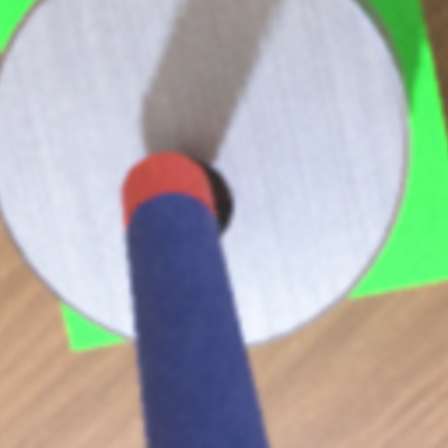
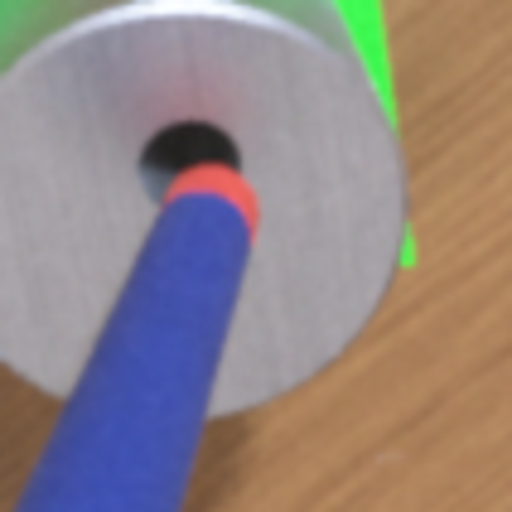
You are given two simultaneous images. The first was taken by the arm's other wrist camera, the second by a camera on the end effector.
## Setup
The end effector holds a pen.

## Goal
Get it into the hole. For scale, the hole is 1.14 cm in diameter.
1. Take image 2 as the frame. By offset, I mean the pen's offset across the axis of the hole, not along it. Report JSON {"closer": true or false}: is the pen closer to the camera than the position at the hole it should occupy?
{"closer": false}

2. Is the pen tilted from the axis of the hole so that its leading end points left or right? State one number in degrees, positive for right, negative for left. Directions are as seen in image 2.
7.5

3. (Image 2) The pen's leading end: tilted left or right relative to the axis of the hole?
right

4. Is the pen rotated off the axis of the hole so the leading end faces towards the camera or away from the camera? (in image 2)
away

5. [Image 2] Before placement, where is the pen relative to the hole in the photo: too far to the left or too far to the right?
It's too far to the right.

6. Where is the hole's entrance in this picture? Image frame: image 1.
(187, 204)

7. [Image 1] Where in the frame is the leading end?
(164, 190)

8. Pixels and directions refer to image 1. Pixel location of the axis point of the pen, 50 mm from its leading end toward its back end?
(198, 392)

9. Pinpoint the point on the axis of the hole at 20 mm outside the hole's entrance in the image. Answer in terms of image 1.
(164, 236)

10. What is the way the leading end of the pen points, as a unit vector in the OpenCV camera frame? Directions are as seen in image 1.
[-0.20, -0.40, 0.89]

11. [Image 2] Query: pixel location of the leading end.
(212, 211)

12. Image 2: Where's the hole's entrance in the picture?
(189, 167)

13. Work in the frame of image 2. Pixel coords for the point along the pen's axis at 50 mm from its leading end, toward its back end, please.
(165, 336)

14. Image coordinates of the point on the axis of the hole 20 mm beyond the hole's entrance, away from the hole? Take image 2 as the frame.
(208, 247)

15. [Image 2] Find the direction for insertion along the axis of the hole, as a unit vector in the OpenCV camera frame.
[-0.02, -0.39, 0.92]

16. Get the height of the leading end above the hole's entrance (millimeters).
5.6 mm

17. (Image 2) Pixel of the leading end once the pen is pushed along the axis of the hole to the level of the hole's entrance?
(206, 189)

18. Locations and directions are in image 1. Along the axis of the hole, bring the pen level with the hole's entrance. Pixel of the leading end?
(171, 183)

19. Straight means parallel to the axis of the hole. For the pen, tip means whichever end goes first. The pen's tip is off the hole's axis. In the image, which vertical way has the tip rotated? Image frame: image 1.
Up

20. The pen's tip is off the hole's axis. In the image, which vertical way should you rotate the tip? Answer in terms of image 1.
Down
